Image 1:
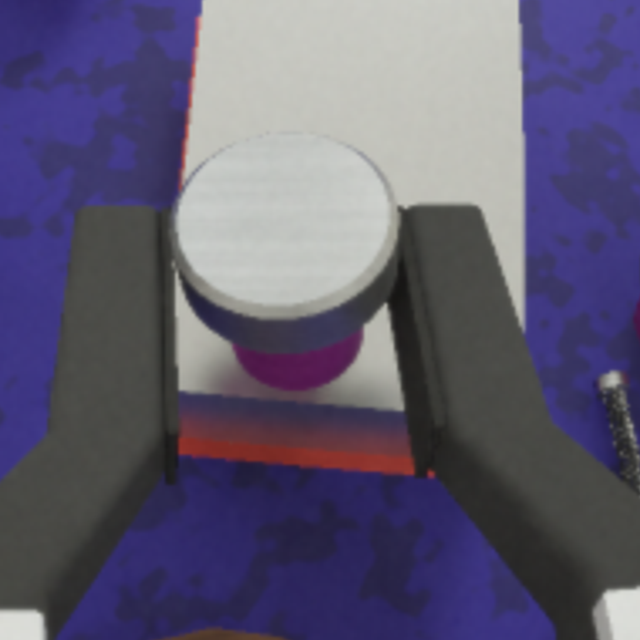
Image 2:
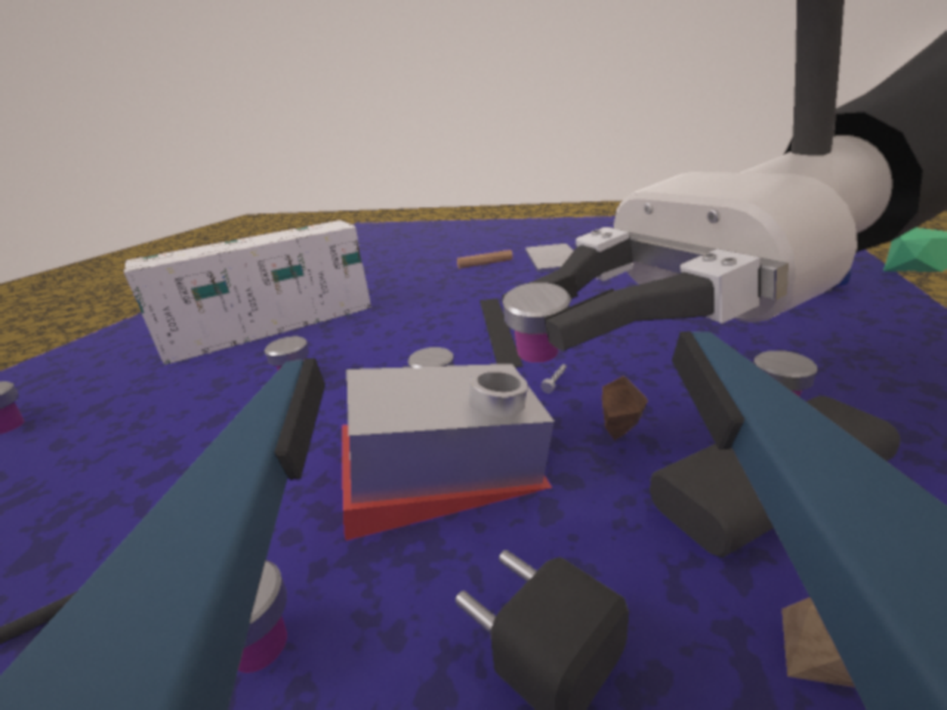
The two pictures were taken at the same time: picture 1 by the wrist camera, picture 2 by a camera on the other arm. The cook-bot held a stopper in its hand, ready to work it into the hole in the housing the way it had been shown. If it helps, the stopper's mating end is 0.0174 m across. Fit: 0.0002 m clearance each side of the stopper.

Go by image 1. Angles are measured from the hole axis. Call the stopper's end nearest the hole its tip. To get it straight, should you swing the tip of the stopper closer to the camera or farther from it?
farther
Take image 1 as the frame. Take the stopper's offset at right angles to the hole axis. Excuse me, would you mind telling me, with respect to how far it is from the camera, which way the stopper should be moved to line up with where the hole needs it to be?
Farther from the camera
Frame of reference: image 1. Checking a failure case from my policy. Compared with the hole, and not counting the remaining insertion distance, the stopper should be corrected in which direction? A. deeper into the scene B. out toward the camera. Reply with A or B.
A
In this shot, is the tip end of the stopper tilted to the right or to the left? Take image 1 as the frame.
It's tilted to the right.
